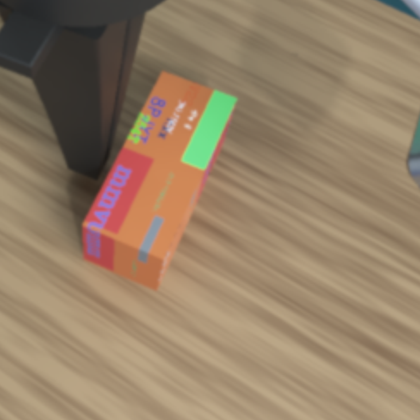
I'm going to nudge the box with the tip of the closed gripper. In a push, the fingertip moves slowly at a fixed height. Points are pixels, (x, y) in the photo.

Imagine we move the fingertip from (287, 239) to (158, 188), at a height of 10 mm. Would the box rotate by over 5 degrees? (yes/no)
no
